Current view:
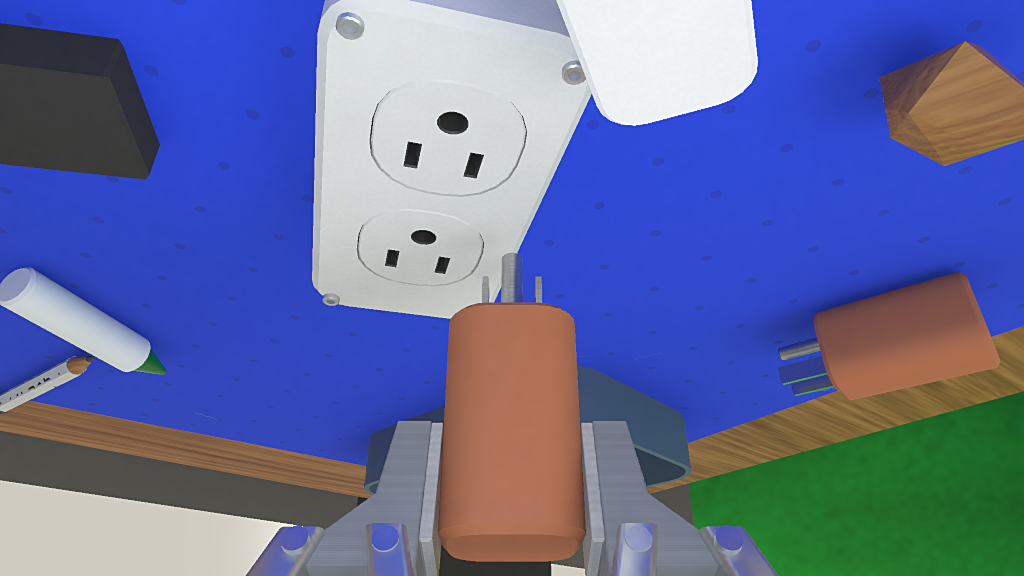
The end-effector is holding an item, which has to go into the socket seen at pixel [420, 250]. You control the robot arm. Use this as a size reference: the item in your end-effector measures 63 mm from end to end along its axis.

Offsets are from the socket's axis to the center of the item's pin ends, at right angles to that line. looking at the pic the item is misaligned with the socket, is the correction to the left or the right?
to the left

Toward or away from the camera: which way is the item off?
Toward the camera

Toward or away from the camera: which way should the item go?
Away from the camera

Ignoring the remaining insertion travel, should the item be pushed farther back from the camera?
Yes.

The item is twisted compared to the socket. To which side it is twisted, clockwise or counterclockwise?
Counterclockwise

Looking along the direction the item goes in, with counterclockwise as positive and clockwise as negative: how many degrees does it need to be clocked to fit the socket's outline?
-14.5°

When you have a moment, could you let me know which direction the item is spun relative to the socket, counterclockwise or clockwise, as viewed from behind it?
Counterclockwise
